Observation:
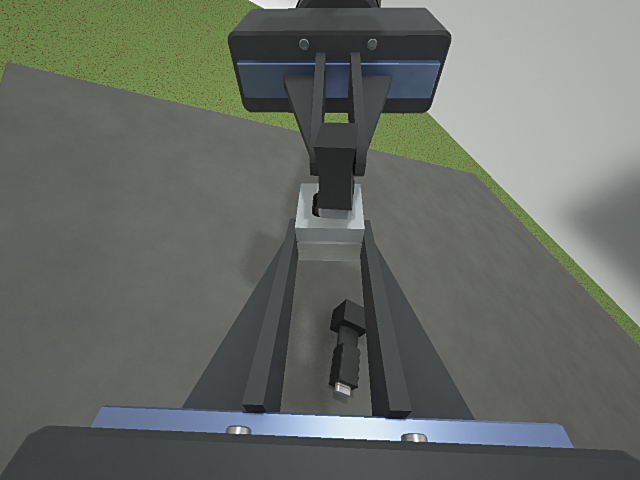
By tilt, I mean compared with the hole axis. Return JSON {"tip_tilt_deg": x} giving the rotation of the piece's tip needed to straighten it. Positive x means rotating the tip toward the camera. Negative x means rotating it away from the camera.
{"tip_tilt_deg": -5.7}

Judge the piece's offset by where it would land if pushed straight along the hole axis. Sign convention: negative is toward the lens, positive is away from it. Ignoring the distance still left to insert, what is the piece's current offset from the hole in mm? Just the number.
-3.5

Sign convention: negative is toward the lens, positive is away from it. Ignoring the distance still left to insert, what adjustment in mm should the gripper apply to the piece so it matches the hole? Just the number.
3.5

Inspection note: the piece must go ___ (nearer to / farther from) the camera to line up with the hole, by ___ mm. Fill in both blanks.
Farther from, 3.5 mm

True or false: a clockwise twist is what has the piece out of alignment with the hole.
True

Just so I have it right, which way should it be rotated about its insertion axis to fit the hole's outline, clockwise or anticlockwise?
Anticlockwise

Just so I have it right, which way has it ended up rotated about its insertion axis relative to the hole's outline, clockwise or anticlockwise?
Clockwise

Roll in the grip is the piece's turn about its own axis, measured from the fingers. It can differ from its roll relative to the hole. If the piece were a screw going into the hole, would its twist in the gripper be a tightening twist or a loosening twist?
It would be a tightening twist of 5.7 degrees.

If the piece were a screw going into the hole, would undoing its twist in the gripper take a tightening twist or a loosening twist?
It would take a loosening twist of 5.7 degrees.

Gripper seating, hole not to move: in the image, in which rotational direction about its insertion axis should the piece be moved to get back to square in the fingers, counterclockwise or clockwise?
Counterclockwise

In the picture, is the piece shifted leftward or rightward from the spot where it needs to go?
It's shifted rightward.
